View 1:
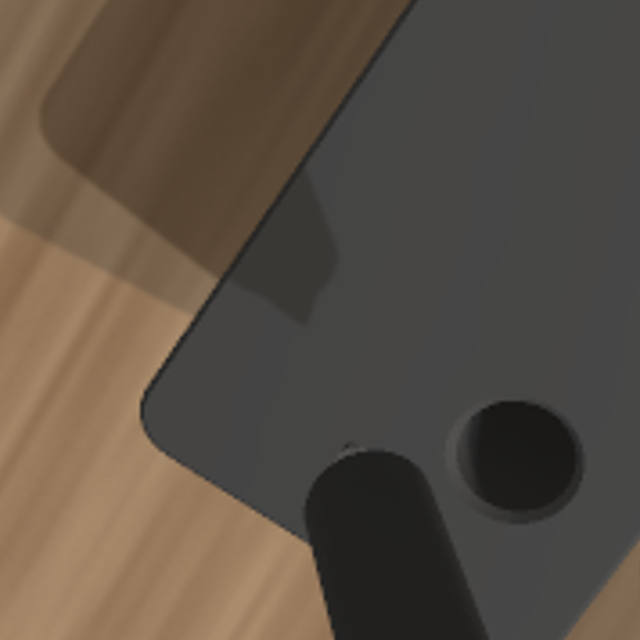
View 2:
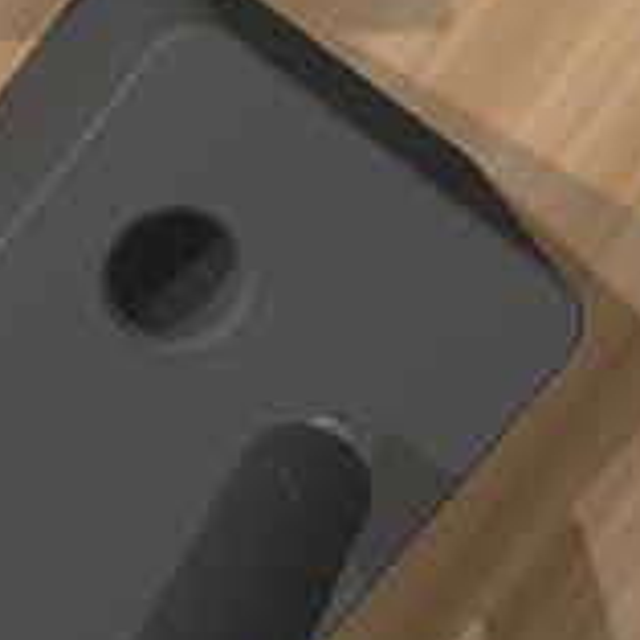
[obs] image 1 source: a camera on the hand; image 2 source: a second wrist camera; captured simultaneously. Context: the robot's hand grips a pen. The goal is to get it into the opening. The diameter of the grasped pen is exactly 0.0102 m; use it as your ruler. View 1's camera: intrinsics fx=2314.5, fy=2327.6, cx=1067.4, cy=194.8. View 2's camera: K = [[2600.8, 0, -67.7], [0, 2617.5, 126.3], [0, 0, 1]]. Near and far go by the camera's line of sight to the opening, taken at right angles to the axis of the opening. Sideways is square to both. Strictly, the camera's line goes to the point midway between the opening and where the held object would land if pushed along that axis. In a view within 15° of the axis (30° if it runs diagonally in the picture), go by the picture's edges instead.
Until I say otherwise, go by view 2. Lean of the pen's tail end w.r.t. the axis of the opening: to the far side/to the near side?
Near side
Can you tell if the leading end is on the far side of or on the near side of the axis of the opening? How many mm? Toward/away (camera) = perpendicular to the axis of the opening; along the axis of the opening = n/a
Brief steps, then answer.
View 2: leading end at (338, 418), opening at (178, 280)
View 1: leading end at (350, 448), opening at (514, 460)
Let g be the gap along the axis, d the offset away from view 2's camera, and s the offset to the right in view 2
s ≈ 7.7 mm
In view 2 it looks 14.2 mm out along the axis: 0.36 g + 0.93 d - 0.05 s = 14.2
In view 1 it looks 4.9 mm out along the axis: 0.43 g - 0.57 d + 0.7 s = 4.9
Solving: g = 13.0 mm, d = 10.7 mm
Answer: Far side, 10.7 mm
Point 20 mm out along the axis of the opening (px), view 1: (468, 554)
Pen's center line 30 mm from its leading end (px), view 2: (254, 583)
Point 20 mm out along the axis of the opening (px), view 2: (211, 373)
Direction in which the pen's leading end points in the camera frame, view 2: [0.33, -0.27, 0.90]
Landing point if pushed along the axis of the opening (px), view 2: (309, 356)
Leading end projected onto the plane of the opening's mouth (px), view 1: (387, 392)
